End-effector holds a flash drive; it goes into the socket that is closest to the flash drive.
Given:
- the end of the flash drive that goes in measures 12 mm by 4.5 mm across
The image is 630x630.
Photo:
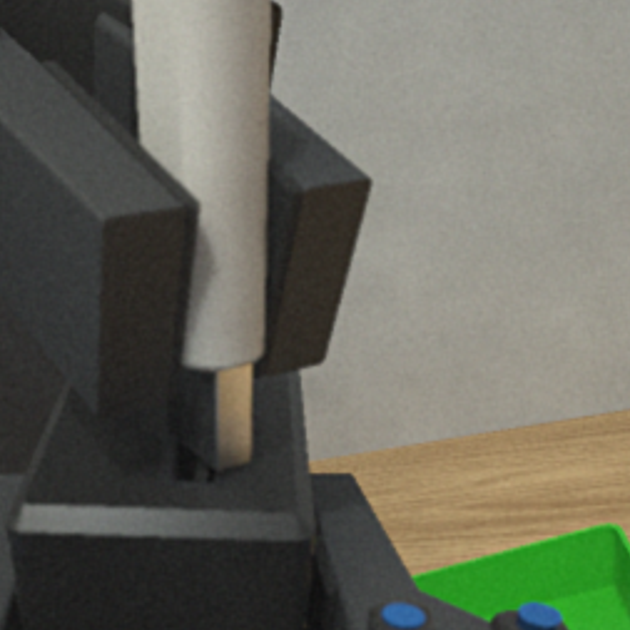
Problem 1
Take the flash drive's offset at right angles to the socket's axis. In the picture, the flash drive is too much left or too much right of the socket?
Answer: Too much right
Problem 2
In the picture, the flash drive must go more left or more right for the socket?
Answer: More left
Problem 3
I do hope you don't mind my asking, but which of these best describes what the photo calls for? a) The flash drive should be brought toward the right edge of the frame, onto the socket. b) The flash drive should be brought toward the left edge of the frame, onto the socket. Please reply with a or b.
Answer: b
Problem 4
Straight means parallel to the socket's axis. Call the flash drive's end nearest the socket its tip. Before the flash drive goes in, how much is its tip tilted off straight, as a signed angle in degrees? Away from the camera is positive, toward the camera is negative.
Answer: -2°
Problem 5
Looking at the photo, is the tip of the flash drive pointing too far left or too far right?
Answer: It's pointing too far right.
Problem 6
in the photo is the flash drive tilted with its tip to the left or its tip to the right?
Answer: right
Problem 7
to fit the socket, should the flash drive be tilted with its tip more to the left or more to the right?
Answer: left
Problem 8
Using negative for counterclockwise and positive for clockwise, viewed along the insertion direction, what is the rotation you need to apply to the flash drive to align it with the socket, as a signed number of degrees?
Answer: +33°
